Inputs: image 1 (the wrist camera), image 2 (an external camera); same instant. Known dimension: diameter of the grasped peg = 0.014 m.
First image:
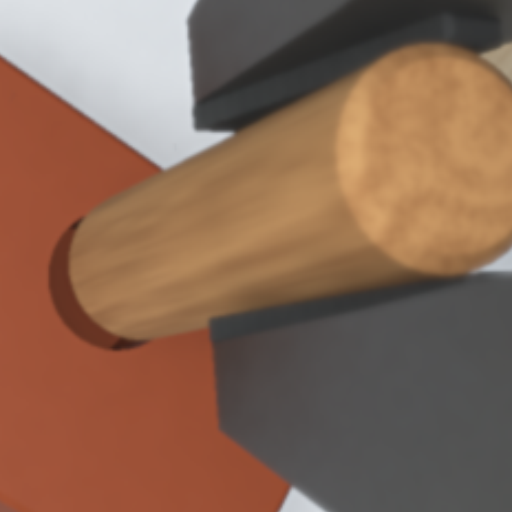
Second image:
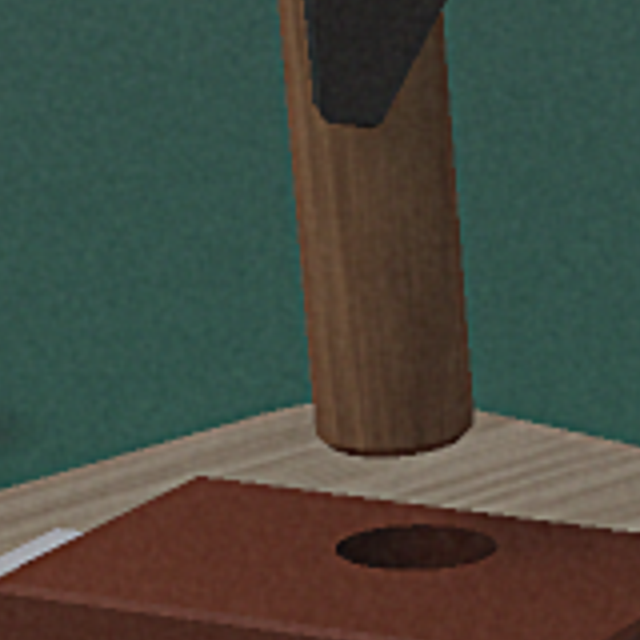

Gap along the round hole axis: 10 mm
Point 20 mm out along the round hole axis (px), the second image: (411,326)
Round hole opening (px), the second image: (416,547)
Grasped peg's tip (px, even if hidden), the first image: (137,267)
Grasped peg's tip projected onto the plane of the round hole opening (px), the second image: (398,548)
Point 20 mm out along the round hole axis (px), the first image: (194,254)
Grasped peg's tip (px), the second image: (396,438)
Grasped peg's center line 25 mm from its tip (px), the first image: (233,233)
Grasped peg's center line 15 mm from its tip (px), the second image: (382,272)

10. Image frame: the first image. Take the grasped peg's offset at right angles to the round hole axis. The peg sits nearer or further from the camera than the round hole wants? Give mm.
Nearer, 1 mm.
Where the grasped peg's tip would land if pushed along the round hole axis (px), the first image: (100,279)
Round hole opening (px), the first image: (115,280)

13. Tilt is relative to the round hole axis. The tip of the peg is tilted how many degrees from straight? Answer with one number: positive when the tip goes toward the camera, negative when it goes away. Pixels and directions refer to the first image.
-3°

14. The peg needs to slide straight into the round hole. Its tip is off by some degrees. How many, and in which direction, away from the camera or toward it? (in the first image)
3 degrees, away from the camera.

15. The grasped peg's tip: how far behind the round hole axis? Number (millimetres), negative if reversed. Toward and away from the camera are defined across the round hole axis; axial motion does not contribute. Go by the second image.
0
